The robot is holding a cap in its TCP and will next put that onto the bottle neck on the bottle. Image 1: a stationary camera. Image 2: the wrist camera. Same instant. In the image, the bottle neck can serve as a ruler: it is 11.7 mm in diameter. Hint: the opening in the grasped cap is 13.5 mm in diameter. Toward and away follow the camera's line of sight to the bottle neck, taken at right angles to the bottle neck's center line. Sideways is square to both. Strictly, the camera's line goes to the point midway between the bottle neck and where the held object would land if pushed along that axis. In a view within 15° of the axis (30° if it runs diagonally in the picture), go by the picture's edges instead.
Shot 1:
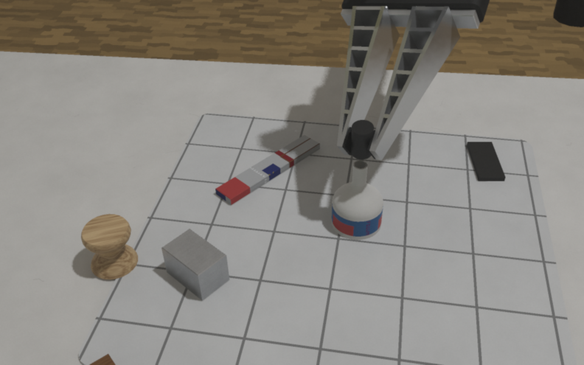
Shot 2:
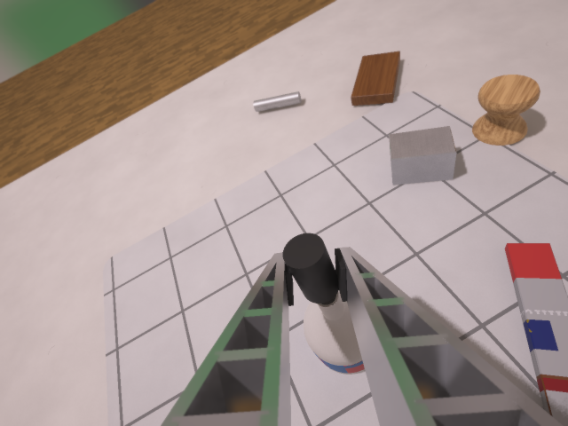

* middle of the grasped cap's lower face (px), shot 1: [361, 152]
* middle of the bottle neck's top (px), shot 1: [360, 164]
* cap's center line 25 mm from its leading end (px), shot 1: [362, 129]
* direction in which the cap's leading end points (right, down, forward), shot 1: [0.05, 0.68, 0.73]
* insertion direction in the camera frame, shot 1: [0.02, 0.76, 0.64]
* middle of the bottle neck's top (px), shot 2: [326, 295]
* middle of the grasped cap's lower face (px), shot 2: [321, 286]
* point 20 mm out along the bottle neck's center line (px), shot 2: [316, 276]
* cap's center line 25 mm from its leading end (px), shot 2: [304, 252]
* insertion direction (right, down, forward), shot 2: [0.29, 0.60, 0.75]
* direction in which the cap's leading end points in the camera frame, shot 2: [0.33, 0.68, 0.66]
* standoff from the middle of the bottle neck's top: 12.1 mm
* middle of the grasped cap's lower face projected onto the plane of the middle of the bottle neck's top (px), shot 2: [326, 296]
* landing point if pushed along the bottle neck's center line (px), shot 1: [360, 164]
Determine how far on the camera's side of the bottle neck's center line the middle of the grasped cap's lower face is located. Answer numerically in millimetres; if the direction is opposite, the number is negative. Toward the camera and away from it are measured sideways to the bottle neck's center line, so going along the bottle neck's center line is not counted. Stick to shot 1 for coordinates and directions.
-0.8
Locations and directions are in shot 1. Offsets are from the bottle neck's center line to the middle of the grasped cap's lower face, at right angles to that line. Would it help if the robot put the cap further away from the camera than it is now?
No
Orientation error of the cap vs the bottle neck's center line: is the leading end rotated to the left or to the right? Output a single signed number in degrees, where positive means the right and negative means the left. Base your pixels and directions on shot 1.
+1
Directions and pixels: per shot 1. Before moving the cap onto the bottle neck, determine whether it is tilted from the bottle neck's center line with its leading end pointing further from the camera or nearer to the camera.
further
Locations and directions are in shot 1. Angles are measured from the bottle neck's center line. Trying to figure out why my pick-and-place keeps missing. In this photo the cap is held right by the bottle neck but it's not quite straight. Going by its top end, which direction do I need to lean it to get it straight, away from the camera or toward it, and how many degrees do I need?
Away from the camera, 7°
